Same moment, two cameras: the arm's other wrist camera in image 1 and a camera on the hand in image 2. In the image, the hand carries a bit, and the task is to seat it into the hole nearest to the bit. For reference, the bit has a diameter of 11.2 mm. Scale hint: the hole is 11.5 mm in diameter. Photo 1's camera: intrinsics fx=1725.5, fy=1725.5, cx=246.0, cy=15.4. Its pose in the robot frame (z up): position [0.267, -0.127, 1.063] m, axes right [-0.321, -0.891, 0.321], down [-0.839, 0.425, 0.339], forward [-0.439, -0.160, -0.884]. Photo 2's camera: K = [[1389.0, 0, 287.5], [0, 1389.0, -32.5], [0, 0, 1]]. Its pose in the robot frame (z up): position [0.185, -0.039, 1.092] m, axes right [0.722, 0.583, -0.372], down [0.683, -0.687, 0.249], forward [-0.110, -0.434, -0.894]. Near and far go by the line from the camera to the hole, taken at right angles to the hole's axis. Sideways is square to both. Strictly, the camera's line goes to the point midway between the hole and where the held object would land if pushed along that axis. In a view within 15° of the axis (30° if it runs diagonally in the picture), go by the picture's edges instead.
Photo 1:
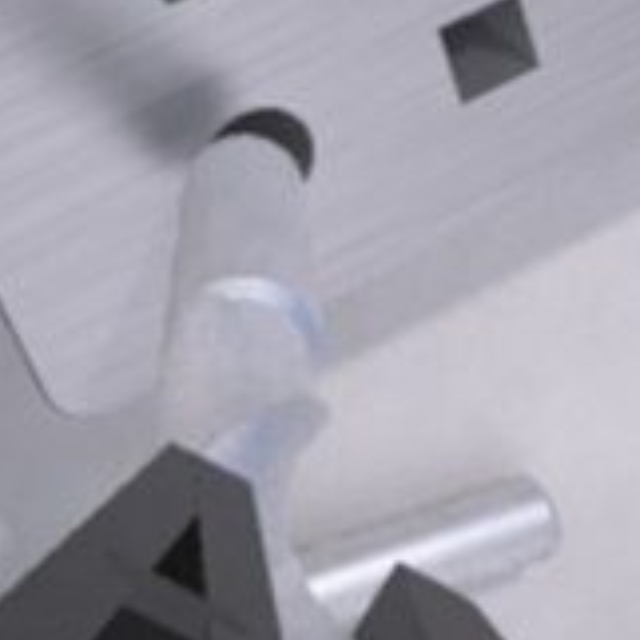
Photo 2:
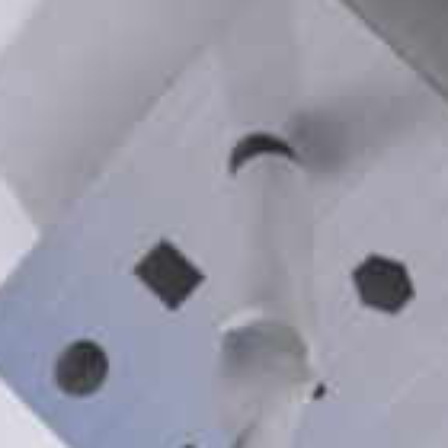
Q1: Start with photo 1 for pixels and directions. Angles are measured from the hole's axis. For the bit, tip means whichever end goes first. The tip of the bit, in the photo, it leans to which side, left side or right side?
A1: right
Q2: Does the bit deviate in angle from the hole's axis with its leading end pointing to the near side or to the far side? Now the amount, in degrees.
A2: far side, 20 degrees
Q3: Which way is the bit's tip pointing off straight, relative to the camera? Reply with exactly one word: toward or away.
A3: away
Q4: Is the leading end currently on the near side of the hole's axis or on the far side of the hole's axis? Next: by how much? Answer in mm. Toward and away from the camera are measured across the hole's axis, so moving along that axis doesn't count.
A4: near side, 3 mm
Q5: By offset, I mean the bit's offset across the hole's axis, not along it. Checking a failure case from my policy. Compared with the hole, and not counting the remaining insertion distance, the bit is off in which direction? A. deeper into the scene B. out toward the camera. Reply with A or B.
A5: B
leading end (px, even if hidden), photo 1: (243,191)
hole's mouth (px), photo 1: (259,161)
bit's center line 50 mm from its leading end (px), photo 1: (242,400)
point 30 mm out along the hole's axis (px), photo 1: (379,312)
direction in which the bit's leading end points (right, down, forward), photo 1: [0.00, -0.17, 0.99]
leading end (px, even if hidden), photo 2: (271,187)
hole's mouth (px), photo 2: (264,169)
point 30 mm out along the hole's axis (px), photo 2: (173,259)
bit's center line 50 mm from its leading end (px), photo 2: (265,390)
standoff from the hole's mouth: 8 mm
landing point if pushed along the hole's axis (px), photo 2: (292,165)
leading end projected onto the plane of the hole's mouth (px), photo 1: (217,156)
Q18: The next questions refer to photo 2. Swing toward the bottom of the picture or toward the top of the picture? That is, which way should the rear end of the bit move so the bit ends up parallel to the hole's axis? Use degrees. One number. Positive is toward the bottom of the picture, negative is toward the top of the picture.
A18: -17
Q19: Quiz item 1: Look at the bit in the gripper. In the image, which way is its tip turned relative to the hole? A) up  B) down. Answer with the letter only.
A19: A
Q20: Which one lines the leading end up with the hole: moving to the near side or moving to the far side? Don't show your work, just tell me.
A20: far side
